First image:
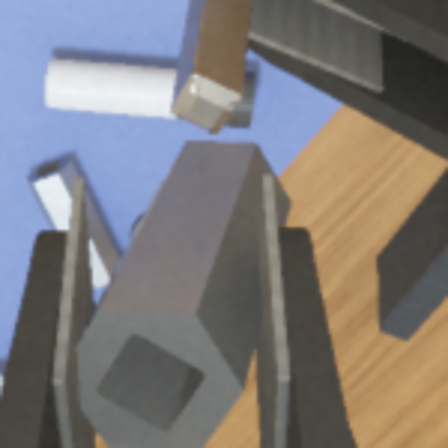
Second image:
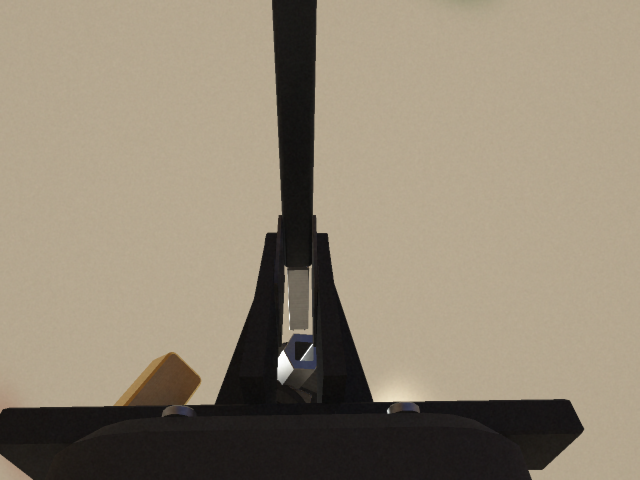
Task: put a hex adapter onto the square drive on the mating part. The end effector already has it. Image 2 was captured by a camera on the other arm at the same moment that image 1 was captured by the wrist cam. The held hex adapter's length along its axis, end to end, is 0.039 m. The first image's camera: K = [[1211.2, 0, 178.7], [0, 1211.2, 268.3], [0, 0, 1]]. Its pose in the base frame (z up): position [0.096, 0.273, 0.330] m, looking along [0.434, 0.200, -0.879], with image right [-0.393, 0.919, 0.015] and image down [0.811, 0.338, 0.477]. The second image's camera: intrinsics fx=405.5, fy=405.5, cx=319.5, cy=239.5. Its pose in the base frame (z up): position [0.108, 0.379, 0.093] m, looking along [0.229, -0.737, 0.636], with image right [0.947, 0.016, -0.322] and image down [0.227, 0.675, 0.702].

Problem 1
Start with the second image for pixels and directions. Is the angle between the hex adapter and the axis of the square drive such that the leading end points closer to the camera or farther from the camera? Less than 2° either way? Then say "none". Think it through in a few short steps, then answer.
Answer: Leading end at [304, 351]
30 mm back along its center line: [285, 377]
If it were straight, that would be at [304, 392]
The difference has a component of 14.0 px farther from the camera
At about 2.32 px/mm, that's 14.0 / 2.32 = 6.0 mm
Its tail end leans asin(6.0 / 30) = 12° that way, so its leading end points closer to the camera
So: Closer
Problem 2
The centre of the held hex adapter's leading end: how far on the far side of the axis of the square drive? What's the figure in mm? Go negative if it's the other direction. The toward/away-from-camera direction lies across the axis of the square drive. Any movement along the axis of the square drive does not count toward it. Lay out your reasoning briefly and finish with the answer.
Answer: The second image: leading end at [304, 351], square drive at [298, 324]
The first image: leading end at [222, 197], square drive at [204, 112]
Let g be the gap along the axis, d the offset away from the second image's camera, and s the offset to the right in the second image
s ≈ 1.8 mm
In the second image it looks 9.3 mm out along the axis: 0.58 g - 0.81 d + 0.01 s = 9.3
In the first image it looks 3.2 mm across the axis (right is positive): -0.95 d - 0.31 s = 3.2
Solving: g = 10.5 mm, d = -4.0 mm
So: -4.0
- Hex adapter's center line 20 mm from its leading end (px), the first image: [190, 279]
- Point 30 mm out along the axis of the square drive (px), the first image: [176, 306]
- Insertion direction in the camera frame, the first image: [0.10, -0.70, 0.71]
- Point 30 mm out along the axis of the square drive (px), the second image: [299, 370]
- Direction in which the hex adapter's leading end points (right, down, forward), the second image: [0.28, -0.56, -0.78]
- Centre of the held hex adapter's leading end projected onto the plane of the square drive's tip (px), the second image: [304, 334]
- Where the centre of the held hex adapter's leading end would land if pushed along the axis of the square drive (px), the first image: [229, 137]
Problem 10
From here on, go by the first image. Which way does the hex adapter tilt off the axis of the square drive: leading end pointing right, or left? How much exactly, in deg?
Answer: 6° right
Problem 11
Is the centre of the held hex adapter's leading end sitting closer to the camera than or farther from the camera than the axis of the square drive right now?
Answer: Farther
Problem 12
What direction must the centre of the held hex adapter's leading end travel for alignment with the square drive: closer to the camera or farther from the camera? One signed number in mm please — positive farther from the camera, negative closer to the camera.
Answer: -3.0
